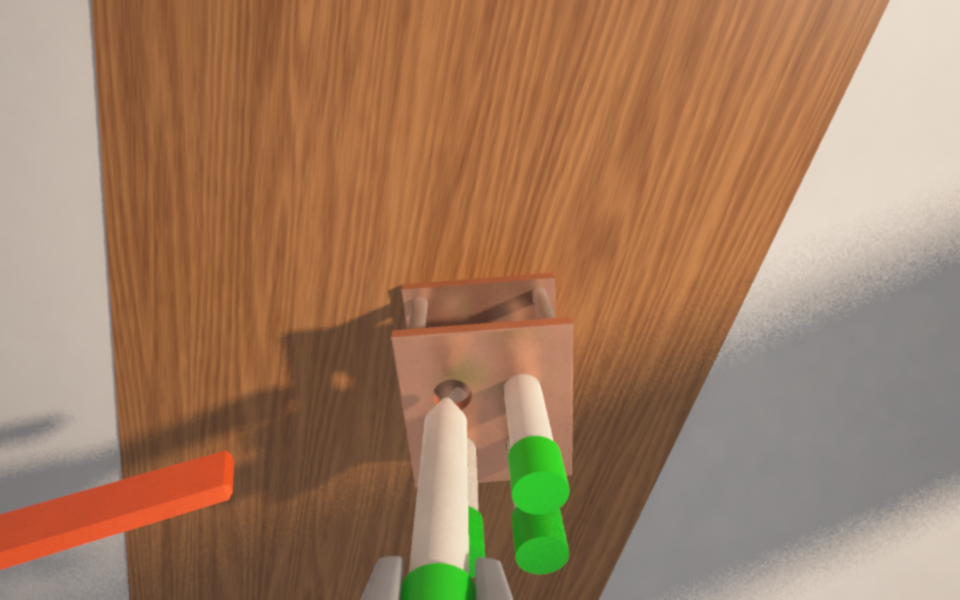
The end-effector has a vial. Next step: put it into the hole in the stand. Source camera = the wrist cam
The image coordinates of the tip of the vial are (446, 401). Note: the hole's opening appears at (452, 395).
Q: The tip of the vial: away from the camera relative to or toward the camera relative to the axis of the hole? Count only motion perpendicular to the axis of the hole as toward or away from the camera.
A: toward
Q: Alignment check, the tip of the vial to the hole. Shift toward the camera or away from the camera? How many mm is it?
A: 3.6 mm away
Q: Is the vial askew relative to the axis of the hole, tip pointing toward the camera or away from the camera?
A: away
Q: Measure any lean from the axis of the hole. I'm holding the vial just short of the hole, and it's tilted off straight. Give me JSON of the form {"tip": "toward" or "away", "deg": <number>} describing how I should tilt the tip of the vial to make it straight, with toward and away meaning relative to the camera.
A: {"tip": "toward", "deg": 3.1}
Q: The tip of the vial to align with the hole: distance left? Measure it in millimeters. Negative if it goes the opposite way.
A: -1.6
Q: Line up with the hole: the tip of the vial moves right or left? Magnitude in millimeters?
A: 1.6 mm right
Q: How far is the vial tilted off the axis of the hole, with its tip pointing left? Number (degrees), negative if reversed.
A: -0.4
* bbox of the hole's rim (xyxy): [432, 379, 471, 411]
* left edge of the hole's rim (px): (432, 395)
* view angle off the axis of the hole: 35.8°
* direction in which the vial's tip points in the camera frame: [-0.03, -0.39, 0.92]
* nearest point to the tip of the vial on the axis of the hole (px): (452, 412)
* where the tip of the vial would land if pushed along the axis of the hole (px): (447, 385)
